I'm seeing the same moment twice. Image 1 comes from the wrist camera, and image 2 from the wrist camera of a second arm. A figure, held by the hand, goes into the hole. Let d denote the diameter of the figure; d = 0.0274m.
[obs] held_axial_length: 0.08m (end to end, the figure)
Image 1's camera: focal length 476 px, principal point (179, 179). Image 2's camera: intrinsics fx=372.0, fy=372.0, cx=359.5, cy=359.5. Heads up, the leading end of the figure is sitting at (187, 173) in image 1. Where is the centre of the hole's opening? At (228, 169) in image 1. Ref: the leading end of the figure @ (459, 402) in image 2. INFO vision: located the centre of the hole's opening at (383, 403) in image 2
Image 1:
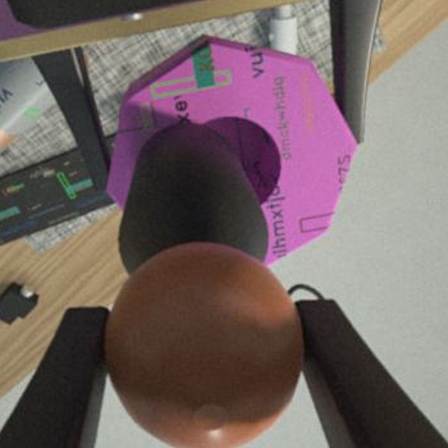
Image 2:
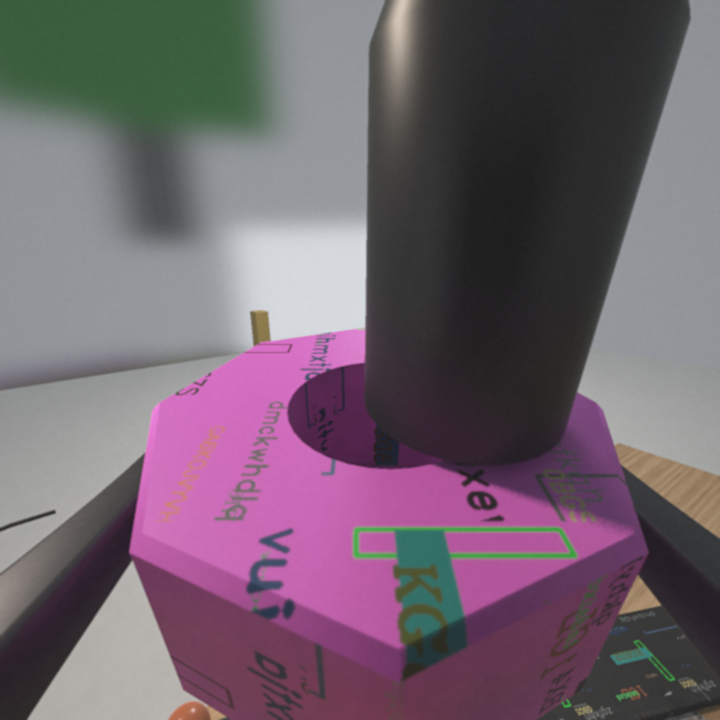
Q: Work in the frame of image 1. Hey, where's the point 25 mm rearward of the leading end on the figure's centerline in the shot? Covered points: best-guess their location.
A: (190, 210)

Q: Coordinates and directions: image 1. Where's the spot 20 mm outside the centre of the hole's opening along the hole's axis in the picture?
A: (238, 196)

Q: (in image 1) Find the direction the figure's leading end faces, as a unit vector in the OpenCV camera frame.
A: [-0.01, -0.32, 0.95]

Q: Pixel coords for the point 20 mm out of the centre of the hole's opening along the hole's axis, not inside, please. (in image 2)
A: (387, 265)

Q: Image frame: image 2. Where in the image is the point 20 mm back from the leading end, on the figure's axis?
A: (479, 261)

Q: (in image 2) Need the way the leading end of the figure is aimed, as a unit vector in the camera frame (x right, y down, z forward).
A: [-0.01, 0.90, 0.44]

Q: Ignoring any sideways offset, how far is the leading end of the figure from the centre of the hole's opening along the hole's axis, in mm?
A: 1 mm

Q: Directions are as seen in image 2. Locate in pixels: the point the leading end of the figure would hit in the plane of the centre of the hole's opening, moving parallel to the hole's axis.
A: (458, 406)

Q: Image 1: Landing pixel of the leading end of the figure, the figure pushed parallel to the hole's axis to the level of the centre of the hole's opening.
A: (186, 172)

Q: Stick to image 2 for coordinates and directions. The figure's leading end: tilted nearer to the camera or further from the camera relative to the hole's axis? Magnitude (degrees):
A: 0°

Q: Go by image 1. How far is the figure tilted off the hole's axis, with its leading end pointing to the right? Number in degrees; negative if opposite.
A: 0
